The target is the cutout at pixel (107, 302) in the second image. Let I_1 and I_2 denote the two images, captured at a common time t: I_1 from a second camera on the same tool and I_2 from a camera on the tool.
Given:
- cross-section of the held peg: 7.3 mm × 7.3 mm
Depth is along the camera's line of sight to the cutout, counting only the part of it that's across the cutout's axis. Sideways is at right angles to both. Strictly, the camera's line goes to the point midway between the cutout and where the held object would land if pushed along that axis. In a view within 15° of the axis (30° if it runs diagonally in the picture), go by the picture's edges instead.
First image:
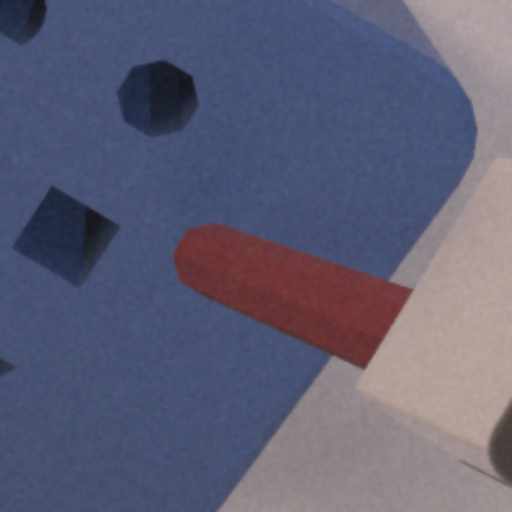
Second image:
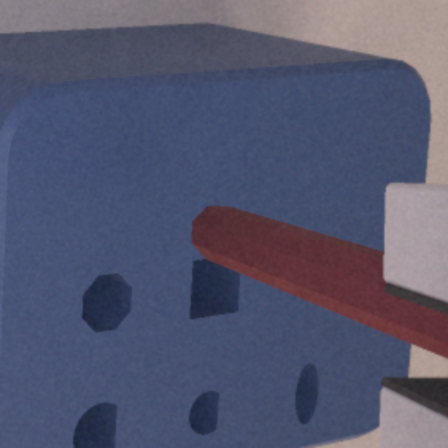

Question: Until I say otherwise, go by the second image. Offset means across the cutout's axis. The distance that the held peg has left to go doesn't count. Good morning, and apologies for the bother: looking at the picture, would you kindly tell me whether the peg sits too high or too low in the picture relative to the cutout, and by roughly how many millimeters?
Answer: Too high, by 15.4 mm
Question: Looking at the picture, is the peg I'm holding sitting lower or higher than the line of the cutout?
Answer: higher
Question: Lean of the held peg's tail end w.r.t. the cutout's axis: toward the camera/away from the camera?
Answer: toward
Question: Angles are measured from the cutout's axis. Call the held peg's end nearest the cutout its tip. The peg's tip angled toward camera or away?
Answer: away
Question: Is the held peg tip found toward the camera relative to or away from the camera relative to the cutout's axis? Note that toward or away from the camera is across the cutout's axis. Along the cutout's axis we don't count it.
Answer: away
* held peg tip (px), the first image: [207, 258]
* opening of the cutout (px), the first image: [157, 98]
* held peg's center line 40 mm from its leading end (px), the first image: [374, 325]
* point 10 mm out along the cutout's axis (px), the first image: [158, 123]
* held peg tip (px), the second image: [217, 232]
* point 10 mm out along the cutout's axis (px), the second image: [151, 325]
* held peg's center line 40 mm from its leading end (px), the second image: [353, 280]
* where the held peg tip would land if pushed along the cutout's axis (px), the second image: [168, 213]
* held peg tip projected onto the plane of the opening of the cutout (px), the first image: [204, 227]
